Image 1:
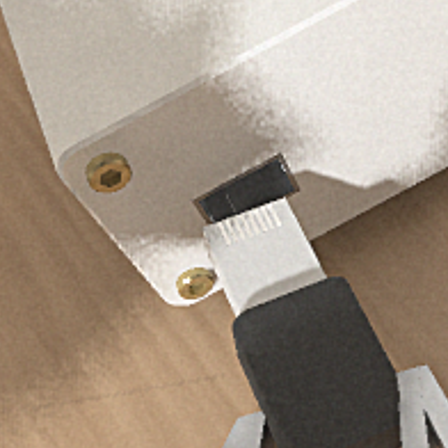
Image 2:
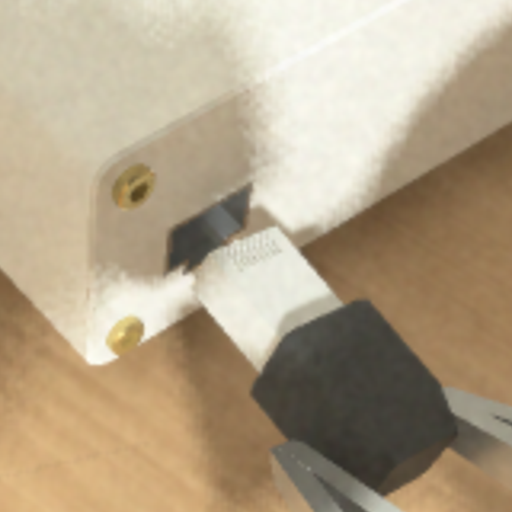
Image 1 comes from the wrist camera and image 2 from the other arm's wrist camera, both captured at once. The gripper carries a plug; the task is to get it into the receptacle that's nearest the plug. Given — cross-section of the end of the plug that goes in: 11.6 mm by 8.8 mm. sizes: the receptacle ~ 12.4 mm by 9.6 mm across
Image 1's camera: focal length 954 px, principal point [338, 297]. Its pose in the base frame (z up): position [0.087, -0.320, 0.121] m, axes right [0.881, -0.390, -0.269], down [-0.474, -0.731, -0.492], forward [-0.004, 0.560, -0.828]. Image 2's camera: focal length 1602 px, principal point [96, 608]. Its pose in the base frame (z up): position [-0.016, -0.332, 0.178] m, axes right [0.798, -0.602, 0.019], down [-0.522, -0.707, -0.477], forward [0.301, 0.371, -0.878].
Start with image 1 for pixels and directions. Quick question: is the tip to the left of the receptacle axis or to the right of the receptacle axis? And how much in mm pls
2.1 mm left
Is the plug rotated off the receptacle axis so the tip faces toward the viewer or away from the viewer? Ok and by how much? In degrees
8 deg toward
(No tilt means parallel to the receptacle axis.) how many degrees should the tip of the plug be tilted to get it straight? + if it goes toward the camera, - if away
-8°
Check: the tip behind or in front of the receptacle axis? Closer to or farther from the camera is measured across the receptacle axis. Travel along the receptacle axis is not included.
in front
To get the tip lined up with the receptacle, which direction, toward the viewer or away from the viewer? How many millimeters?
2.4 mm away
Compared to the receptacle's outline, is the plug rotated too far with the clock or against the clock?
with
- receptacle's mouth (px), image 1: [247, 195]
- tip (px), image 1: [245, 225]
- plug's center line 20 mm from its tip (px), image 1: [305, 348]
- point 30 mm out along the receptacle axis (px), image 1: [330, 360]
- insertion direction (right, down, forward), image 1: [-0.39, -0.73, 0.56]
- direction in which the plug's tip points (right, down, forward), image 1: [-0.42, -0.80, 0.43]
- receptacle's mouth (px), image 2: [208, 229]
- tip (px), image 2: [232, 255]
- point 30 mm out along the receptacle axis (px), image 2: [364, 382]
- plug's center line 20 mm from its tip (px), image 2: [331, 374]
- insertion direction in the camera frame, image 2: [-0.60, -0.71, 0.37]
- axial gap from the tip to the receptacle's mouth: 6.8 mm
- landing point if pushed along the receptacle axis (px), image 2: [197, 222]
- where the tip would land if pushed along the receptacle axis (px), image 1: [228, 191]
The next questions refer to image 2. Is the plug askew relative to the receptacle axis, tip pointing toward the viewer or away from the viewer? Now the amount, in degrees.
7 deg toward
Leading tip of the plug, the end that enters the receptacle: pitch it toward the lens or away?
Away
